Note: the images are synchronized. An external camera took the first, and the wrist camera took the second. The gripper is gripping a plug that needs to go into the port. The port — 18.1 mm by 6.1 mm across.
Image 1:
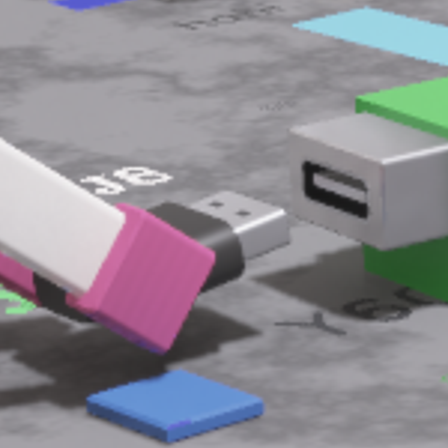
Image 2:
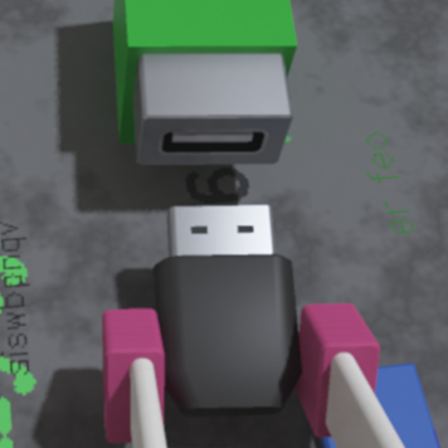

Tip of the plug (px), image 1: [258, 216]
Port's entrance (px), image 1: [335, 189]
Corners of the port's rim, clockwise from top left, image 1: [301, 158], [367, 181], [369, 221], [304, 196]
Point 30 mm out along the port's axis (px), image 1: [166, 227]
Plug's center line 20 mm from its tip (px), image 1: [147, 261]
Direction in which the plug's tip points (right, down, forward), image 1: [0.85, -0.33, 0.41]
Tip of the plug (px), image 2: [218, 212]
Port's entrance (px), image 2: [212, 142]
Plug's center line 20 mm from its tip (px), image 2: [225, 321]
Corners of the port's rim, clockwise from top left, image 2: [164, 131], [266, 131], [259, 152], [160, 152]
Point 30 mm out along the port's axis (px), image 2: [228, 289]
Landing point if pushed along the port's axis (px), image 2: [211, 147]
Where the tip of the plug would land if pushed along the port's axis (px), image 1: [335, 198]
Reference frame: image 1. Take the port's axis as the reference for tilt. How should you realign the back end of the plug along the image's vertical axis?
Tilt it up
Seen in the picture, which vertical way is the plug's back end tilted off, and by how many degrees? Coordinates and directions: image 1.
Down, 8°
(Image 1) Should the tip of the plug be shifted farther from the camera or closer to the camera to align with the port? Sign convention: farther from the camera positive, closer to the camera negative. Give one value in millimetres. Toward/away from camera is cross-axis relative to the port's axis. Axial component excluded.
-0.5
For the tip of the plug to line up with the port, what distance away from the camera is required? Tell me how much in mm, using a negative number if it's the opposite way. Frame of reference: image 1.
-0.5
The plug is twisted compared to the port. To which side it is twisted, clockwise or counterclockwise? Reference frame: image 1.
Counterclockwise
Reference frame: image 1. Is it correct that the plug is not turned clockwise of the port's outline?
Yes
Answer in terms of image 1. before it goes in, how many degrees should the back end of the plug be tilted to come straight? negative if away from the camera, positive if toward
+3°
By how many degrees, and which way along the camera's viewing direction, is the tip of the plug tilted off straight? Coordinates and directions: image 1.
3° toward the camera
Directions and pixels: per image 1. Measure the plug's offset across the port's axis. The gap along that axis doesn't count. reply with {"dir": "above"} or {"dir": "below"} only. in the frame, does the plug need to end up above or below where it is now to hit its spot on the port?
{"dir": "above"}
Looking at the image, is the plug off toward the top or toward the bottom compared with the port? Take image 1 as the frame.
It's off toward the bottom of the image.
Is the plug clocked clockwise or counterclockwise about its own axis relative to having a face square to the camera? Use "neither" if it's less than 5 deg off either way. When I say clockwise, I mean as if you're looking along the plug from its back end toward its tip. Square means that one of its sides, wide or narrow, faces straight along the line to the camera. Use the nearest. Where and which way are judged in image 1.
Clockwise
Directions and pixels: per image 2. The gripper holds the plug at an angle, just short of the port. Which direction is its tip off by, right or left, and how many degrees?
Right, 2 degrees
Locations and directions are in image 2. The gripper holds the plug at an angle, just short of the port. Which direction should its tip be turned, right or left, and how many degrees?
Left, 2 degrees
